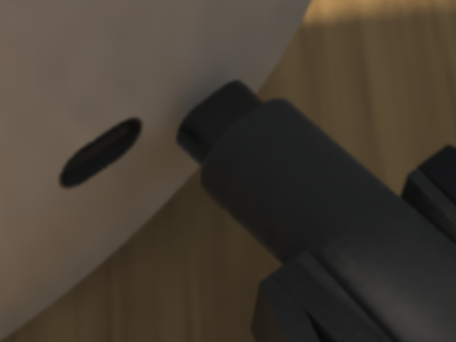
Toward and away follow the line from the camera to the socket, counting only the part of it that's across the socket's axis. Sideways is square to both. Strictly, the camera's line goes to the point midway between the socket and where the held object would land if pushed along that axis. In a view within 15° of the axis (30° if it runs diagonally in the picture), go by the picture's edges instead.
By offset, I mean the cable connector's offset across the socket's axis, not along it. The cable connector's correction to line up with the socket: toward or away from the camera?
Toward
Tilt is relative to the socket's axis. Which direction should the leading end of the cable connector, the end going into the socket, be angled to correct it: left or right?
right
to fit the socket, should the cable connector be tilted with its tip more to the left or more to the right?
right
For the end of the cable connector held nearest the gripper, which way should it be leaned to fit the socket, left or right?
left
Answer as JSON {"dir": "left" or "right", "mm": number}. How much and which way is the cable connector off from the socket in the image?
{"dir": "right", "mm": 13}
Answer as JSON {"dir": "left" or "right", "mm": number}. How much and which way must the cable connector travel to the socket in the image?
{"dir": "left", "mm": 13}
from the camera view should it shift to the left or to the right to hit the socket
to the left
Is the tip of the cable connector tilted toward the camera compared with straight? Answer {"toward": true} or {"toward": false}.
{"toward": false}
